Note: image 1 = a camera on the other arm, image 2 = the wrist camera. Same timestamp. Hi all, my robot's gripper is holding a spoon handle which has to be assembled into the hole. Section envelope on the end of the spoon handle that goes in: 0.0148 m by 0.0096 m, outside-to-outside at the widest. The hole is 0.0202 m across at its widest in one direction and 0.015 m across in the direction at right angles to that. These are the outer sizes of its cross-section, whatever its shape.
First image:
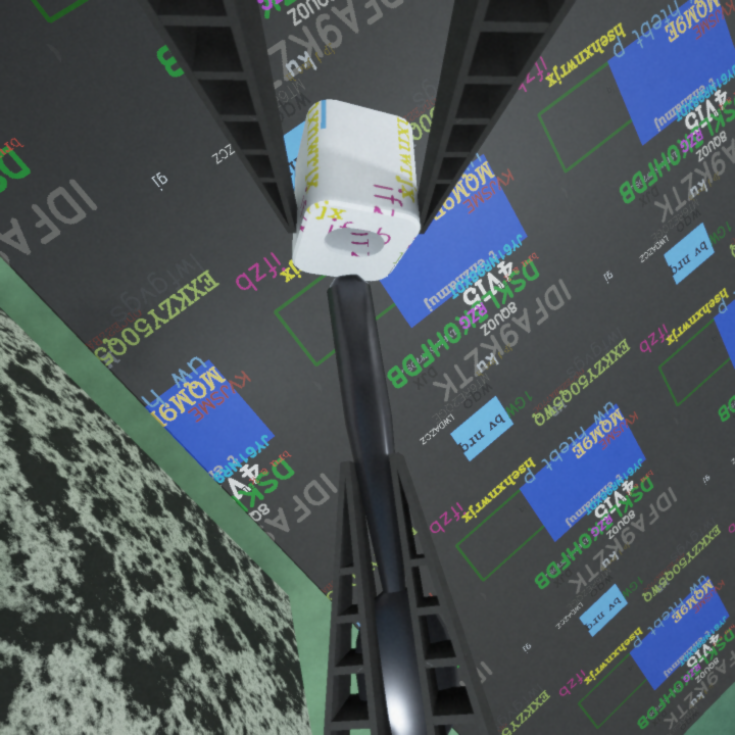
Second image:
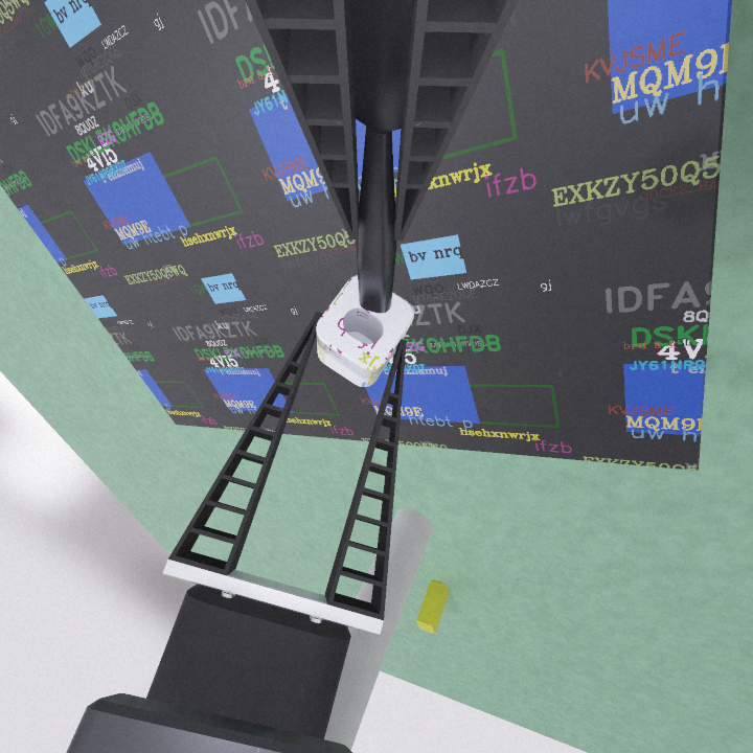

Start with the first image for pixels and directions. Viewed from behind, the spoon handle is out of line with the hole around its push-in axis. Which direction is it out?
Counterclockwise
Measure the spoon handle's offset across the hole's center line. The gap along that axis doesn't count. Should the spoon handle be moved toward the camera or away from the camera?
toward the camera
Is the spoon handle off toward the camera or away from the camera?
away from the camera
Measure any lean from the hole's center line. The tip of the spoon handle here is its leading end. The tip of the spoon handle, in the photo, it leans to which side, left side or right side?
left
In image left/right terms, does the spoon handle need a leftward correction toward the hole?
No
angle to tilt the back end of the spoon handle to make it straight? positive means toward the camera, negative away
+4°
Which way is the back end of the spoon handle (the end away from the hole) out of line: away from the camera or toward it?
Away from the camera
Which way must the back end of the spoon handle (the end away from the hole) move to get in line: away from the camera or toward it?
Toward it
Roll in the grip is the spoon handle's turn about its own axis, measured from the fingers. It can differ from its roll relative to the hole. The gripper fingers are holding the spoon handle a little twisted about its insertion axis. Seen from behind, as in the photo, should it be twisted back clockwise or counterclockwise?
Counterclockwise
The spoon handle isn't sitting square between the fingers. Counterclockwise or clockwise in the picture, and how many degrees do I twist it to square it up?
Counterclockwise, 14°
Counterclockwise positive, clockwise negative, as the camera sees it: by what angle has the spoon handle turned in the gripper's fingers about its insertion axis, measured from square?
-14°
